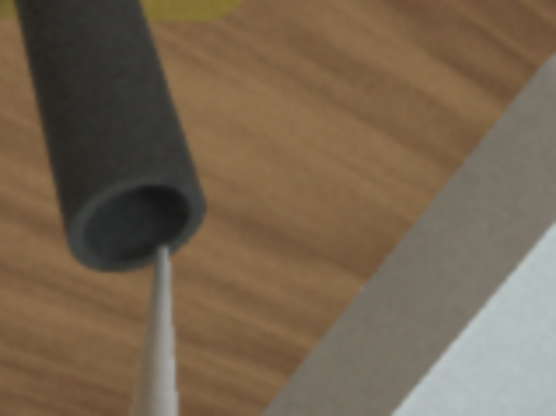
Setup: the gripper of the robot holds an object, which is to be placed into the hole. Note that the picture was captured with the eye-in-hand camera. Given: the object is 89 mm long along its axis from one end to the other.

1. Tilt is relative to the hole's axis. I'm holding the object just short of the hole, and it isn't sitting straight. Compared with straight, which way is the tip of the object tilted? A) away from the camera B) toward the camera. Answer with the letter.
A
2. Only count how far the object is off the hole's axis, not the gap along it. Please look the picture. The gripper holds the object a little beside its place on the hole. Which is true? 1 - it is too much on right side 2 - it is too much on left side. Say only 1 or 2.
1
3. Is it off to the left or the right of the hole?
right
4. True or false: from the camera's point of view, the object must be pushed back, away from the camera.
False
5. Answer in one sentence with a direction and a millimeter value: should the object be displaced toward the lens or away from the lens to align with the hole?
It should be displaced 5.6 mm toward the lens.
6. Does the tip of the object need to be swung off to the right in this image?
No.
